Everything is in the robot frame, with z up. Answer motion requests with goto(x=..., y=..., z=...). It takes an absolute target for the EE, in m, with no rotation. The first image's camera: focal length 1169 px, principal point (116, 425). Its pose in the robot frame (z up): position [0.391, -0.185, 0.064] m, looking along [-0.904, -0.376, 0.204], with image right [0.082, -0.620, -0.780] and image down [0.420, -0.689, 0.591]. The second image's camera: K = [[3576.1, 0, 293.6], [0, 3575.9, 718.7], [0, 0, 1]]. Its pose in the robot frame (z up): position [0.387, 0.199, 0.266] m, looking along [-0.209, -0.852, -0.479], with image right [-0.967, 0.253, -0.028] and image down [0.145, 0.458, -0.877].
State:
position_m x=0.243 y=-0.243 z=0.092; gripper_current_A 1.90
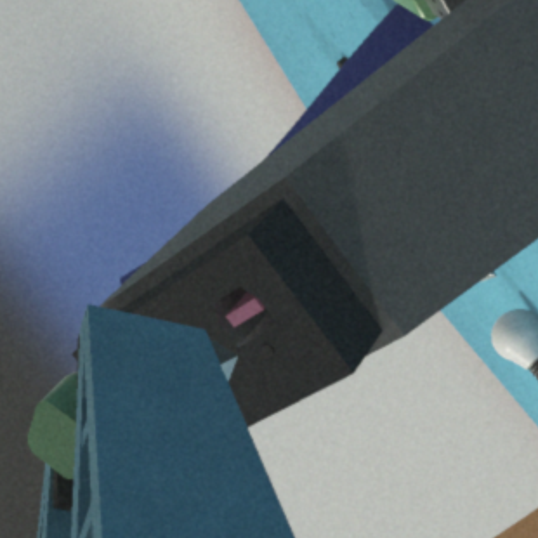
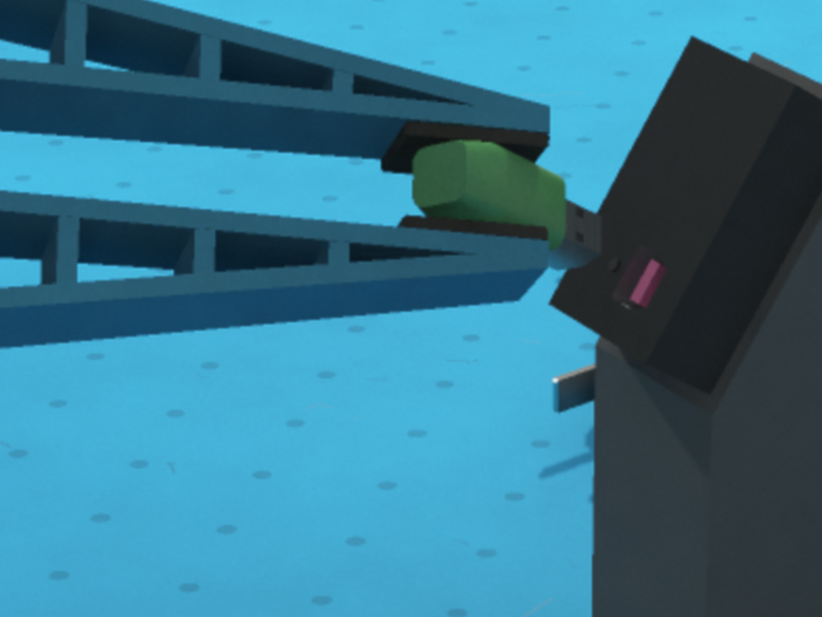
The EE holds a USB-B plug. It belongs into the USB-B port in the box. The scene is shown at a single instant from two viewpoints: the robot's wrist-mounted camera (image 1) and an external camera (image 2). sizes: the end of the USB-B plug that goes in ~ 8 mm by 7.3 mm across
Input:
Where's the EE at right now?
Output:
x=0.243 y=-0.243 z=0.092

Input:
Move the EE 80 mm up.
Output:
goto(x=0.243, y=-0.243, z=0.172)
